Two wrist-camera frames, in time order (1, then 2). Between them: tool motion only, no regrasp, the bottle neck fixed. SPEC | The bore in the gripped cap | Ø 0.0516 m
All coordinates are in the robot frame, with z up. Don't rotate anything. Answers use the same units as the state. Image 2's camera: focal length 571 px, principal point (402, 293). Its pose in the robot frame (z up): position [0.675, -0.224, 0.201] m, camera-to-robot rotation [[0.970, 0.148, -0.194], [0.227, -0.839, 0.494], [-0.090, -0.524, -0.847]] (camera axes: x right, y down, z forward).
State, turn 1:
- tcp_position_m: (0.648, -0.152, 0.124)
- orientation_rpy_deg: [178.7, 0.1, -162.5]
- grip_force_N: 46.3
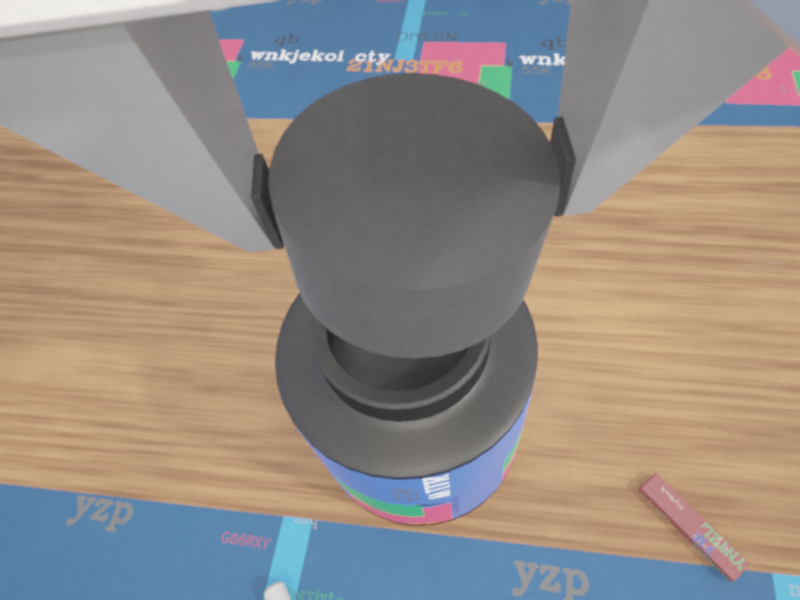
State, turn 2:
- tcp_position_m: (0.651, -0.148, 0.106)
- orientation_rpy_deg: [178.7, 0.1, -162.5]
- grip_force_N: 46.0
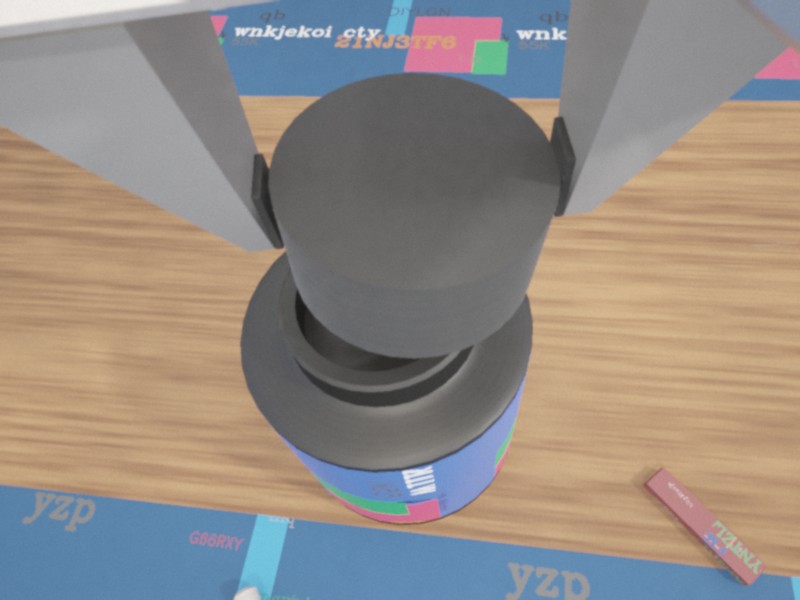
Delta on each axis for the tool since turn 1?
(0.003, 0.004, -0.018)
